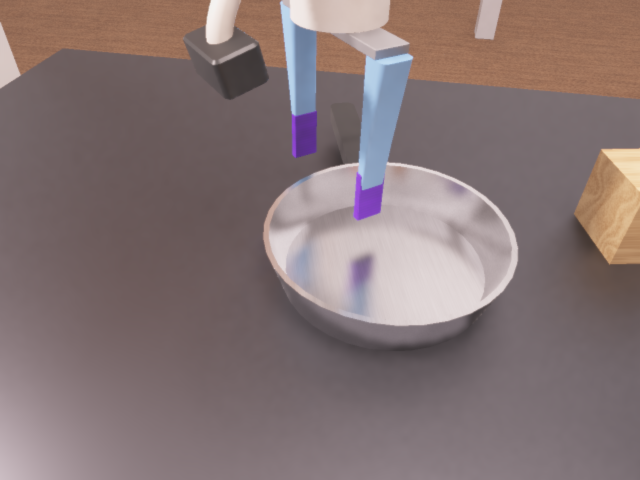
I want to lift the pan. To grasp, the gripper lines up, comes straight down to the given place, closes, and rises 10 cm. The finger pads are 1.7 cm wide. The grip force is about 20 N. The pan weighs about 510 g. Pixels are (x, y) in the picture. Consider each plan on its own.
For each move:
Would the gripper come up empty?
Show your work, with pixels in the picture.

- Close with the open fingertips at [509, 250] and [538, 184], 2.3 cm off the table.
Way in: a finger hits the pan at [515, 243].
Answer: Yes

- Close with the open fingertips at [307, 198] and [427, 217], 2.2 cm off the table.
Way in: a finger hits the pan at [309, 177].
Answer: Yes
